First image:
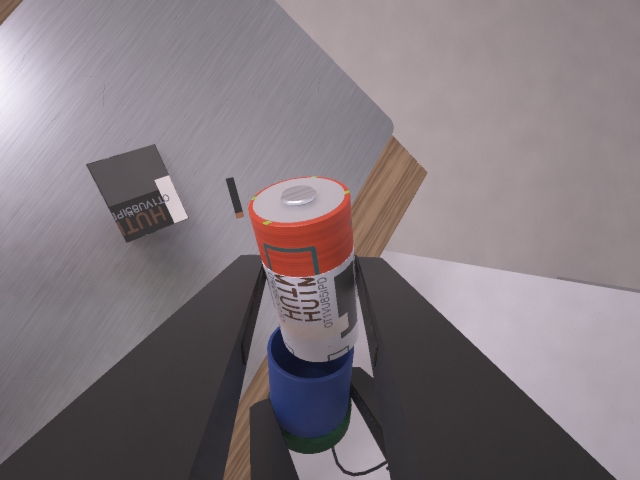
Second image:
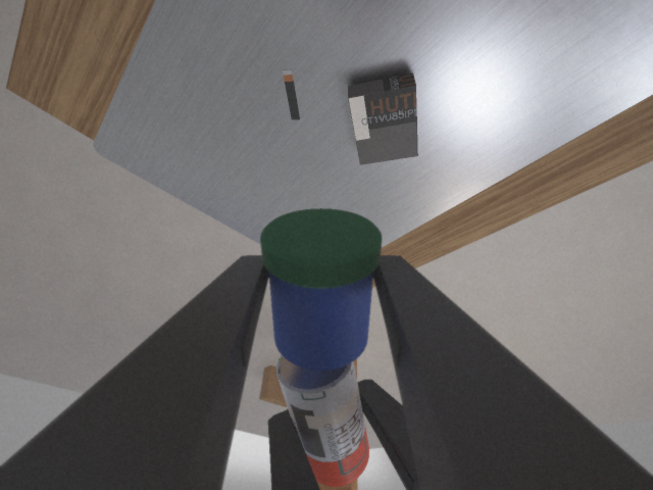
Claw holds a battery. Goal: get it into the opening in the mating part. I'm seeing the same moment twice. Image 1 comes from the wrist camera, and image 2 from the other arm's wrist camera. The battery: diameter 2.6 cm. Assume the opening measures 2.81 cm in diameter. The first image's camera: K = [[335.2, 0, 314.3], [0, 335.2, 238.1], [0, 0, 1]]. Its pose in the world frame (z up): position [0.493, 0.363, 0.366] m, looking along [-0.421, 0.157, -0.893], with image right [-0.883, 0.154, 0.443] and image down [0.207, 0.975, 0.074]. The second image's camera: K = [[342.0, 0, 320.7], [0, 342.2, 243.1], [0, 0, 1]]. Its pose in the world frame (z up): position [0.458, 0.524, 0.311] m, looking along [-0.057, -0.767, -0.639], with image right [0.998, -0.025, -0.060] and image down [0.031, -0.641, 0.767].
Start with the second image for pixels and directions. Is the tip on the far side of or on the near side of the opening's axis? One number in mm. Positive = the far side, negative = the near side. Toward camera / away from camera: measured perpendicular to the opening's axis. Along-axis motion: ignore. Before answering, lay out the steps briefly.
The second image: tip at (314, 360), opening at (321, 334)
The first image: tip at (321, 329), opening at (310, 344)
Let g be the gap along the axis, d the offset away from the second image's camera, and s the offset to the right in the second image
s ≈ -2.4 mm
In the second image it looks 8.4 mm out along the axis: 0.73 g - 0.68 d - 0.01 s = 8.4
In the first image it looks 5.1 mm out along the axis: 0.69 g + 0.66 d - 0.29 s = 5.1
Solving: g = 9.0 mm, d = -2.7 mm
Final answer: -2.7
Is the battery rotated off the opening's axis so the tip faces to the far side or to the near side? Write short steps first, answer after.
Tip at (314, 360)
50 mm back along its center line: (337, 452)
If it were straight, that would be at (315, 449)
The difference has a component of 4.1 px to the near side
At about 2.5 px/mm, that's 4.1 / 2.5 = 1.6 mm
Its back end leans asin(1.6 / 50) = 2° that way, so its tip points to the far side
Final answer: Far side
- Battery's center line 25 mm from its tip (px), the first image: (311, 272)
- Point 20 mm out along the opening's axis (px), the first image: (311, 300)
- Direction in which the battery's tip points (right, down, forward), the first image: [0.12, 0.82, 0.56]
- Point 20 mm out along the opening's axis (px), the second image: (321, 376)
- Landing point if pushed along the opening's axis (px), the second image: (313, 340)
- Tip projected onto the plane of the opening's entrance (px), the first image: (320, 348)
